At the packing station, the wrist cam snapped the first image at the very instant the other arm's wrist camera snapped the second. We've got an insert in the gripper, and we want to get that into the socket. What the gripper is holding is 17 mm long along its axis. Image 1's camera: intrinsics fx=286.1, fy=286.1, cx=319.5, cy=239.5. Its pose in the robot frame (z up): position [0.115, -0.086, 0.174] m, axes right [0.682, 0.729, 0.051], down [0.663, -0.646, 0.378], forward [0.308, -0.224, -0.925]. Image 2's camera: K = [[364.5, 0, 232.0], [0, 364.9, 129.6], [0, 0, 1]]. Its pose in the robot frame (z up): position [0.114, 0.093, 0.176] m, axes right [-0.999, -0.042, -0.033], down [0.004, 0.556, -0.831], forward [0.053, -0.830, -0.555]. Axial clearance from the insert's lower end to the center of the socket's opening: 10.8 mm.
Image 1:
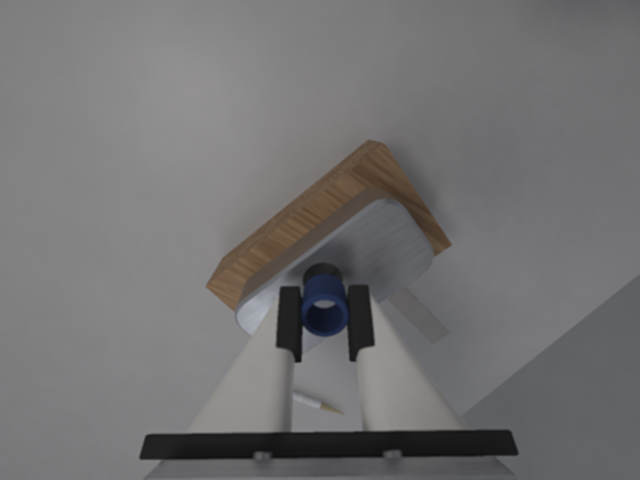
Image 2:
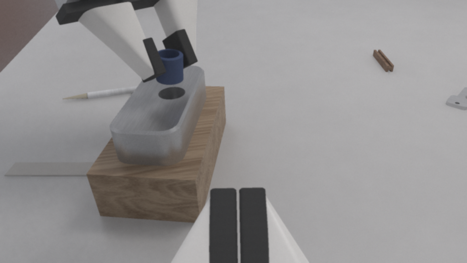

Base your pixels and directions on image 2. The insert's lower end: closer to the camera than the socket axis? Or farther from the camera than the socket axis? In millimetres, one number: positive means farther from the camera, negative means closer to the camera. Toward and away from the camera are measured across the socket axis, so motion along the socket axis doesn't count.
-0.1
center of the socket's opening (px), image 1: (322, 280)
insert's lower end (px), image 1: (324, 293)
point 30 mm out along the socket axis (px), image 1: (327, 323)
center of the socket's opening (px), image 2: (171, 93)
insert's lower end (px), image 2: (169, 78)
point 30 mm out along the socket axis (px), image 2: (165, 51)
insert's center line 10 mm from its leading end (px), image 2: (169, 64)
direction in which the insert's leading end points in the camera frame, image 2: [-0.06, 0.82, 0.56]
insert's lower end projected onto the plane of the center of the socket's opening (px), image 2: (171, 93)
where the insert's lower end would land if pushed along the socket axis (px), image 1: (322, 280)

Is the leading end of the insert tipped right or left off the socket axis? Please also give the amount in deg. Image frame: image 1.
2.7 degrees right

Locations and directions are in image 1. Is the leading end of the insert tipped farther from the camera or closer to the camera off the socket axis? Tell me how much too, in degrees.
4.4 degrees farther

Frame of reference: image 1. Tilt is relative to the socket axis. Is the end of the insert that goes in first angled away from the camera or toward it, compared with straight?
away
